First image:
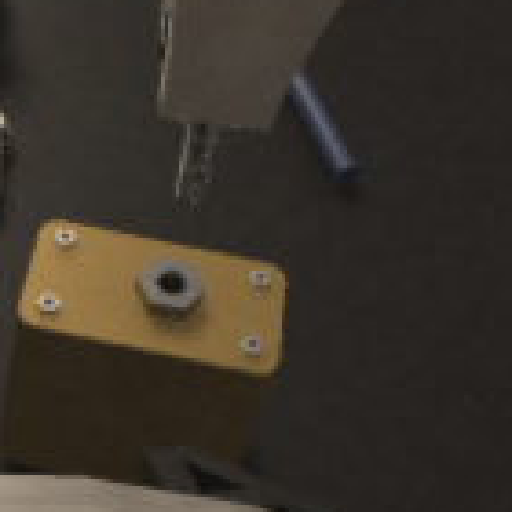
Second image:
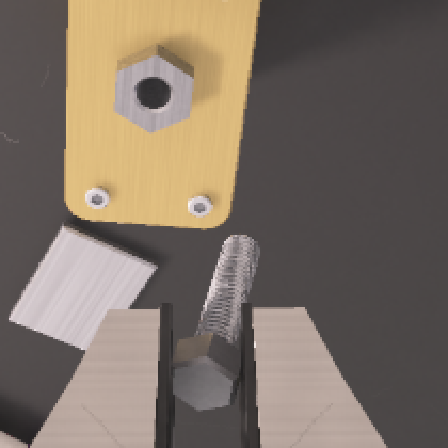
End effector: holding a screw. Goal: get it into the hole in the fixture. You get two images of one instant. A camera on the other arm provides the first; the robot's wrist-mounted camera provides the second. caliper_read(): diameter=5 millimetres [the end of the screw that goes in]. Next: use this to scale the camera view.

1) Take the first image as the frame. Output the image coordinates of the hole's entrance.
(171, 281)
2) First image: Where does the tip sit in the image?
(189, 197)
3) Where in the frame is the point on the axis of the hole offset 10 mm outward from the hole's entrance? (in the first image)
(181, 245)
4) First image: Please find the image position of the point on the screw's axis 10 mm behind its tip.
(200, 144)
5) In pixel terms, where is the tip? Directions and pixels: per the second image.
(241, 248)
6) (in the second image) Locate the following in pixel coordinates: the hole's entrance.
(153, 95)
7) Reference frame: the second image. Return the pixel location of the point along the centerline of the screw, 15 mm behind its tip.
(220, 322)
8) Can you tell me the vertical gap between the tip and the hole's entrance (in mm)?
35
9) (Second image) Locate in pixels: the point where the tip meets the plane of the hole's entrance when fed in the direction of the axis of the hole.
(235, 110)
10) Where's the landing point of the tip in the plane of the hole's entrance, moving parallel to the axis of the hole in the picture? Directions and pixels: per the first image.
(154, 331)
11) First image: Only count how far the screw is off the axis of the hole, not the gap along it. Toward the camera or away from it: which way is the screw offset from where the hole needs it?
Toward
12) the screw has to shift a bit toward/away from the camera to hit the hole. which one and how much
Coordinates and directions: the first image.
away, 13 mm
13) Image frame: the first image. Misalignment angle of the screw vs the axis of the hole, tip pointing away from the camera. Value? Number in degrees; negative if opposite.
-11.4
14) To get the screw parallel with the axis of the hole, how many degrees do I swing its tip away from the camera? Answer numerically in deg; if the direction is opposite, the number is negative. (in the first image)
11.4
